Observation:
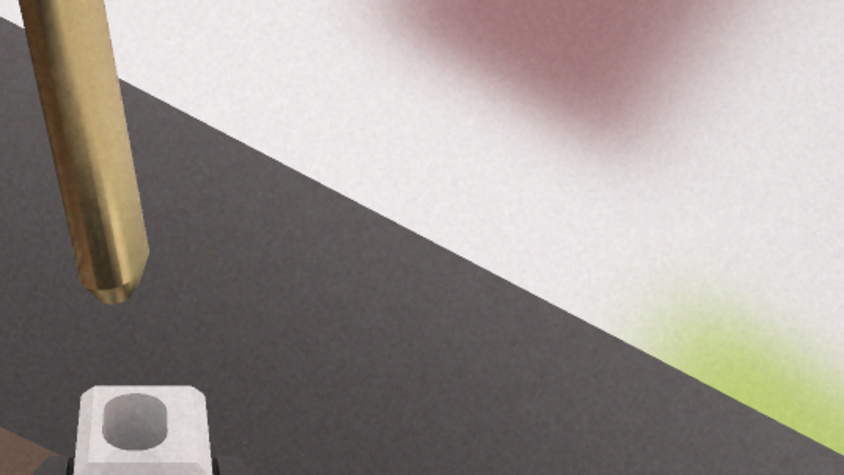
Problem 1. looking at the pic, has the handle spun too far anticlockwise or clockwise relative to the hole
clockwise
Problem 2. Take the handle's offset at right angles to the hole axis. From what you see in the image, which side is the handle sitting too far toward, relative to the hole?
The left
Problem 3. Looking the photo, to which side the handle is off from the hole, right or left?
Left
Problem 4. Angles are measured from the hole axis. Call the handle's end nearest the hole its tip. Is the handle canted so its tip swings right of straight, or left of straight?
Right
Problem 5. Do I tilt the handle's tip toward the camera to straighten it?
Yes.
